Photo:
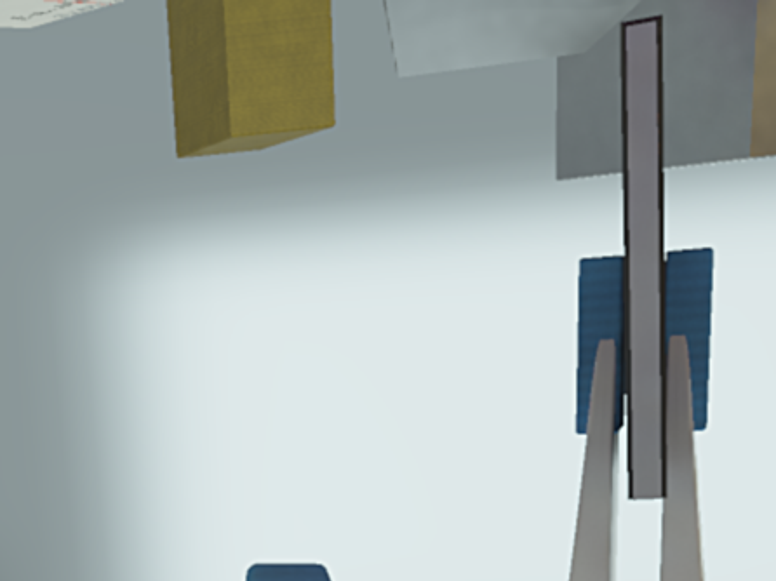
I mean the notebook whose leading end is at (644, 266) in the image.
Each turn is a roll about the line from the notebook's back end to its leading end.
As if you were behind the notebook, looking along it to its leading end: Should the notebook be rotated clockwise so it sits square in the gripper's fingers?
no

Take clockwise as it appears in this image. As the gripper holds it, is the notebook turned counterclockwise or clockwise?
counterclockwise

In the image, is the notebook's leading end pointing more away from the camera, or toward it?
toward
